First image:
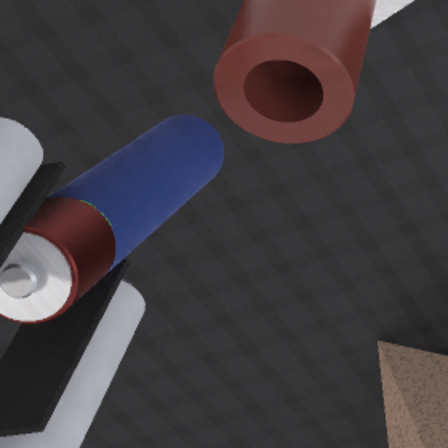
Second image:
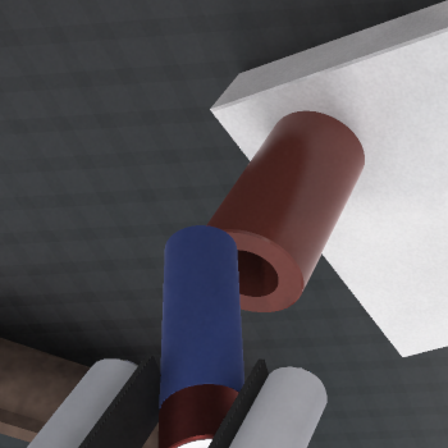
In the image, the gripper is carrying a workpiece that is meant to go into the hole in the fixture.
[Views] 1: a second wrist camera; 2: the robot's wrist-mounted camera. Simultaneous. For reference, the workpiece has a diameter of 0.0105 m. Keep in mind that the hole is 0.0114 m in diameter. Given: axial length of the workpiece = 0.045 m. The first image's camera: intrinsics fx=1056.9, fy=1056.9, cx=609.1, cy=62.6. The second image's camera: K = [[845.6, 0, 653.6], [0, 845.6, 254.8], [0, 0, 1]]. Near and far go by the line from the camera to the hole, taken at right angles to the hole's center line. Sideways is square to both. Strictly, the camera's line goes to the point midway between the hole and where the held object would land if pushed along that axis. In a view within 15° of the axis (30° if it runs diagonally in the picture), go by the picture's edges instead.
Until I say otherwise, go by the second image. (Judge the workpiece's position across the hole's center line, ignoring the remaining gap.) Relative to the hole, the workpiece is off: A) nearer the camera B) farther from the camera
A
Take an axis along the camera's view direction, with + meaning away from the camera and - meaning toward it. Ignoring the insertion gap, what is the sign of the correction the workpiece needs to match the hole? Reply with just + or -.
+
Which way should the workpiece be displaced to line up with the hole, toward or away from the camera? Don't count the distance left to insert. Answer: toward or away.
away
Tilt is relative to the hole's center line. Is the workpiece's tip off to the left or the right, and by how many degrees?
The left, 19°
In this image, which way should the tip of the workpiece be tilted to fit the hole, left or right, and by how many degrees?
Right, 19 degrees
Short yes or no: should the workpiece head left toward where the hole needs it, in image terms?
No
